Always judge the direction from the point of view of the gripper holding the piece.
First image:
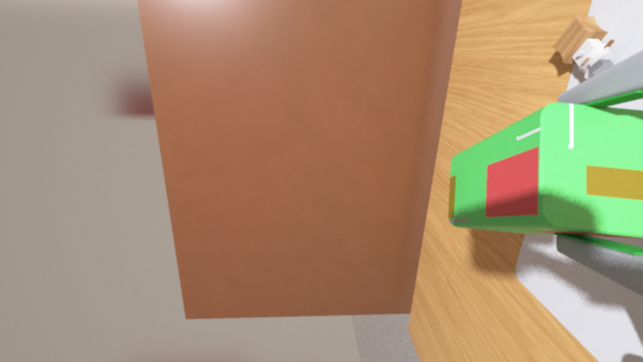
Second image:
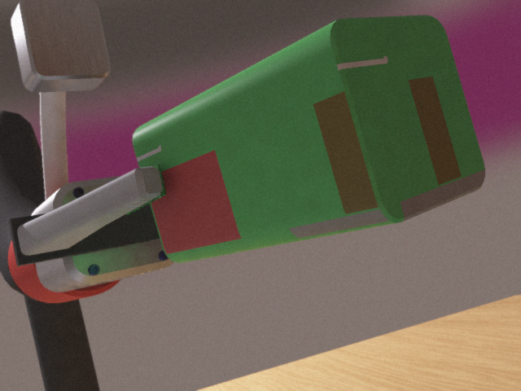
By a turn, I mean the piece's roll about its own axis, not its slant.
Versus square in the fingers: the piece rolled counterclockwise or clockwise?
Clockwise
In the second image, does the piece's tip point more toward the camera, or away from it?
Toward
